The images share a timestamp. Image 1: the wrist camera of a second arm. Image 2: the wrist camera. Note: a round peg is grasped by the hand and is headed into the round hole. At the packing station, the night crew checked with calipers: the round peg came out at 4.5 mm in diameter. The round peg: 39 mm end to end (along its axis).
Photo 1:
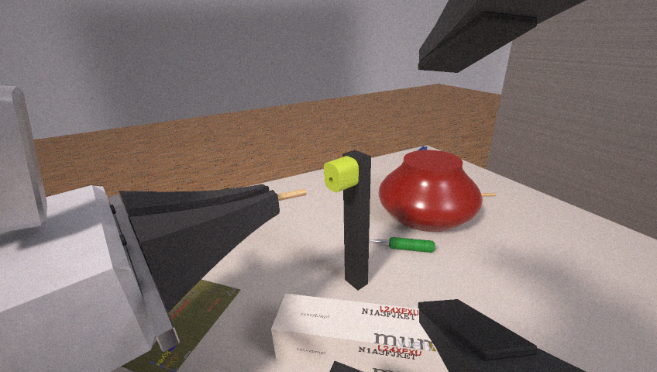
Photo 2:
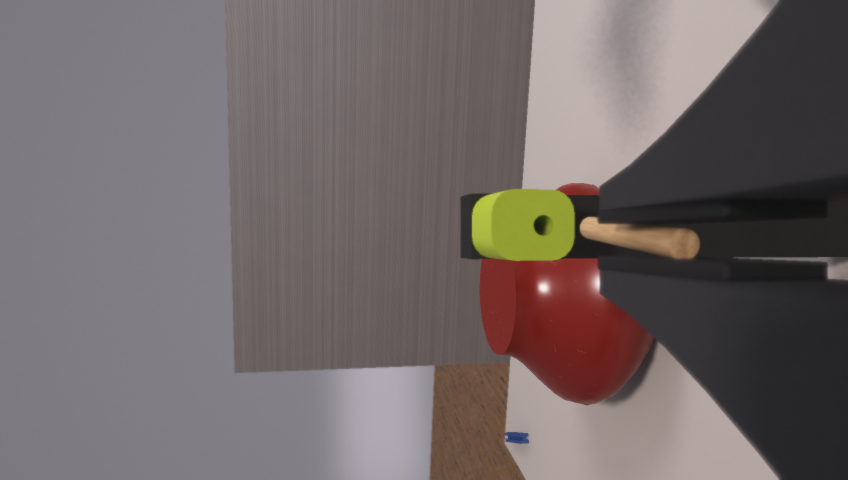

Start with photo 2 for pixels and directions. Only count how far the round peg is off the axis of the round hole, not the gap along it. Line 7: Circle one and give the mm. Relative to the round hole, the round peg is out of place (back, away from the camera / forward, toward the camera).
Back, away from the camera, 2 mm

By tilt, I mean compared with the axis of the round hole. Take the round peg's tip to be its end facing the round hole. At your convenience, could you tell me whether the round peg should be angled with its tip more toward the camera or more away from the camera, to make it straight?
Toward

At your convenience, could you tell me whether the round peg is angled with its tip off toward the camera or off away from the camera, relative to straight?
Away

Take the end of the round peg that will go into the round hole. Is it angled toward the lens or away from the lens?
Away from the lens

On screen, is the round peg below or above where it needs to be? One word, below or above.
below

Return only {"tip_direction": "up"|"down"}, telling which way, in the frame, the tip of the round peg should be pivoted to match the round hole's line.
{"tip_direction": "down"}
